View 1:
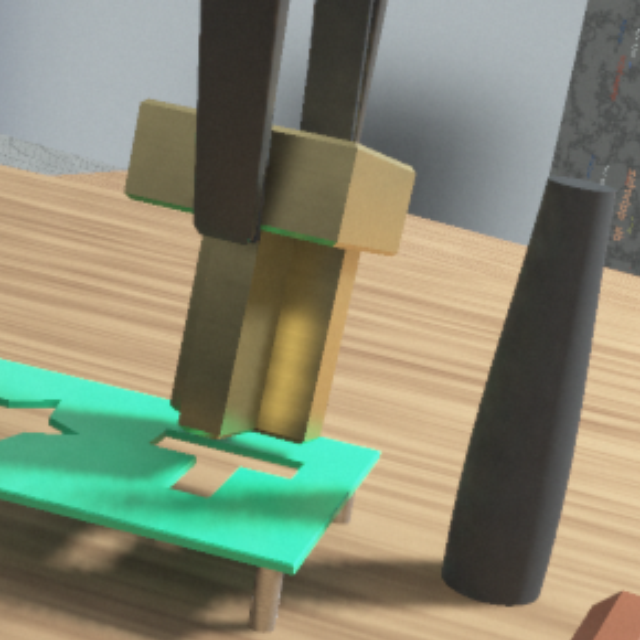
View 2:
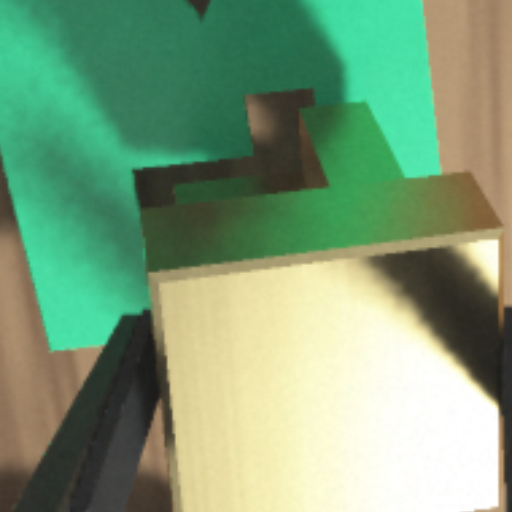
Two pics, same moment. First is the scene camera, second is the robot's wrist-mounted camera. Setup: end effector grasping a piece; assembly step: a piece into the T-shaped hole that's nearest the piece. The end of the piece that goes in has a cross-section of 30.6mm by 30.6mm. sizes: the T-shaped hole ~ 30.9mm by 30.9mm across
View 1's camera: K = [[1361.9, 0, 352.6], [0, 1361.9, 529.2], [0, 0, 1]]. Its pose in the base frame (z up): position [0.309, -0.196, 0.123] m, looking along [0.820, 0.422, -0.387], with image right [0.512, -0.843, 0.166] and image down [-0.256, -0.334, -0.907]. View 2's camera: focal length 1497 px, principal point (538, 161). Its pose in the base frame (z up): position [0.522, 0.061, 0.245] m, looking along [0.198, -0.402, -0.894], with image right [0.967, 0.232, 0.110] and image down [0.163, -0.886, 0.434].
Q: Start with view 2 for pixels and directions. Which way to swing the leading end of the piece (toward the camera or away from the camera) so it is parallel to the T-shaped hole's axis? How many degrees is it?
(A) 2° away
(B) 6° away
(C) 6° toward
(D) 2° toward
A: D

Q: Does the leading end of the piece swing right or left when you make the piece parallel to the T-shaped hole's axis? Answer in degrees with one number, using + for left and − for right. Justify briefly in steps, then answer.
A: Leading end at (273, 196)
50 mm back along its center line: (327, 362)
If it were straight, that would be at (254, 371)
The difference has a component of 71.0 px right
At about 7.76 px/mm, that's 71.0 / 7.76 = 9.1 mm
Its tail end leans asin(9.1 / 50) = 10° that way, so its leading end points left
Answer: -10

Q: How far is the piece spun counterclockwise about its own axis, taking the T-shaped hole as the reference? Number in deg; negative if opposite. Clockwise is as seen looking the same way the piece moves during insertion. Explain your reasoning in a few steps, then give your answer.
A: Across its leading end, its midline runs from (183, 206) to (360, 185)
Matched to the T-shaped hole, that would run from (184, 213) to (360, 179)
So it's rolled about 5° clockwise
Answer: -5

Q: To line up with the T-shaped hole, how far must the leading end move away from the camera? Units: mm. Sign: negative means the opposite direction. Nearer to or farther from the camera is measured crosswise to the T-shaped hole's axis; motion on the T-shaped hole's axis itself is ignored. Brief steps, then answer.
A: View 2: leading end at (273, 196), T-shaped hole at (230, 184)
View 1: leading end at (226, 430), T-shaped hole at (211, 467)
Let g be the gap along the axis, d the offset away from view 2's camera, and s the offset to the right in view 2
s ≈ 7.0 mm
In view 2 it looks 0.7 mm out along the axis: 0.45 g + 0.89 d - 0.03 s = 0.7
In view 1 it looks 8.0 mm out along the axis: 0.93 g - 0.19 d + 0.31 s = 8.0
Solving: g = 5.9 mm, d = -1.9 mm
Answer: +1.9
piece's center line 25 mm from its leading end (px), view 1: (251, 309)
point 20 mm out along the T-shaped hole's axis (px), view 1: (224, 373)
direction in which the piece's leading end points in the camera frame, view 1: [-0.22, 0.95, 0.21]
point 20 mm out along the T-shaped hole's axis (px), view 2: (220, 244)
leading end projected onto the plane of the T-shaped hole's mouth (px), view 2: (275, 179)
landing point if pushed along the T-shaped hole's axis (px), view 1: (222, 456)

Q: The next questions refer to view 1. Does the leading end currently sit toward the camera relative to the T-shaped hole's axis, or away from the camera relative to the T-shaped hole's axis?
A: away

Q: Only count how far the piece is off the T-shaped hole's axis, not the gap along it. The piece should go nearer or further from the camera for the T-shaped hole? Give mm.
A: Nearer, 7.0 mm.
